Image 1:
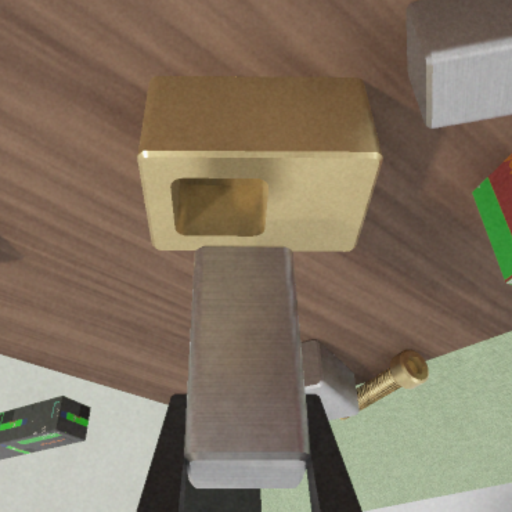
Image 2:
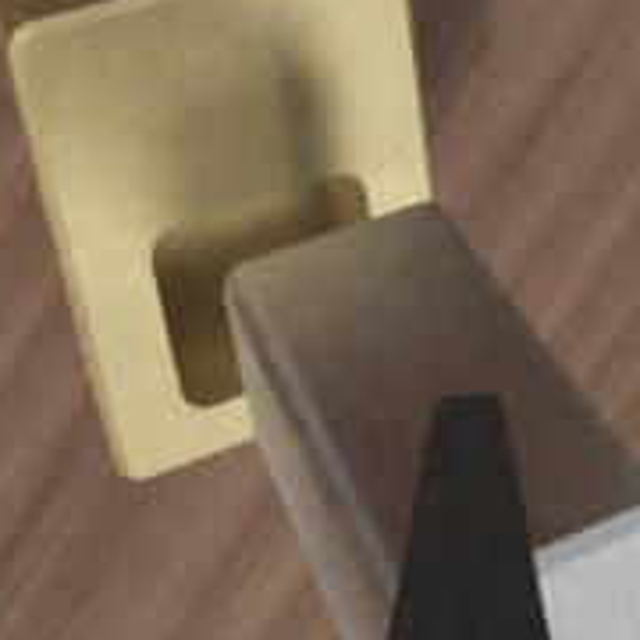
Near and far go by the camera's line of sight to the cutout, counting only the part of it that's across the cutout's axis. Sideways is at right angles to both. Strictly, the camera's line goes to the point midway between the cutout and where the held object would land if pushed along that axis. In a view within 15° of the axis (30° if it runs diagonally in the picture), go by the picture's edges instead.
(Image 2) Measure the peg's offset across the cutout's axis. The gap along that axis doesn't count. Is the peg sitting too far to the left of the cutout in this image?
No

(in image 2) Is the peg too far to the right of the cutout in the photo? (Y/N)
Y

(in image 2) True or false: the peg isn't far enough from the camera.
True

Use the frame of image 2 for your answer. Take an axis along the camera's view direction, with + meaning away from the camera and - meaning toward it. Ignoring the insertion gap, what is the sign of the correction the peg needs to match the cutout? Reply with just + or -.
+
